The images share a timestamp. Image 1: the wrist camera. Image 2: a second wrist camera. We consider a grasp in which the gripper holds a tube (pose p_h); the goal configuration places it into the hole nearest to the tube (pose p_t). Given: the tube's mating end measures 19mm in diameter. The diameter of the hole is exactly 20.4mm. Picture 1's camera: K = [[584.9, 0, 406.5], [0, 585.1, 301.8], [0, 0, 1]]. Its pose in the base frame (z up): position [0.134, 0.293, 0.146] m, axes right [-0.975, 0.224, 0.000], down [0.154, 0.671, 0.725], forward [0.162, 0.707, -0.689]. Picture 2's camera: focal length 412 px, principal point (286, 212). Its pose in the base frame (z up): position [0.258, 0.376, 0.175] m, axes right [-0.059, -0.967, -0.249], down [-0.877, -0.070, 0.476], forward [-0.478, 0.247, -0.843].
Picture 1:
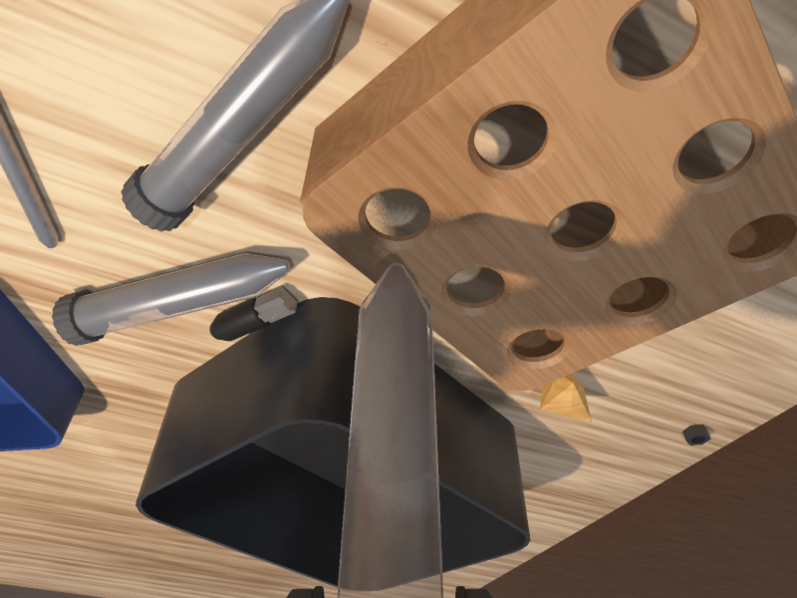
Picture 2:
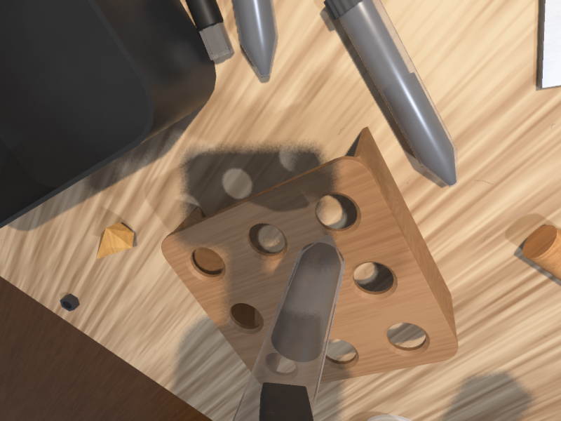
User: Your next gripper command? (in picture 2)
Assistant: It's lined up and straight, so push it straight in.
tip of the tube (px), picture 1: (396, 269)
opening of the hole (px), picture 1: (397, 220)
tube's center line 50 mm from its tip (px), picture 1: (393, 423)
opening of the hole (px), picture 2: (335, 215)
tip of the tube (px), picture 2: (328, 239)
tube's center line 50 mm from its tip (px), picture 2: (303, 320)
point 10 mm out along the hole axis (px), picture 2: (332, 225)
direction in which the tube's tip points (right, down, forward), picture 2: [0.25, -0.48, 0.84]
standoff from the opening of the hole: 22.1 mm
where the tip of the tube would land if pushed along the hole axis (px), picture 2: (335, 215)
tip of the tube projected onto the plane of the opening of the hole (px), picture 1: (397, 219)
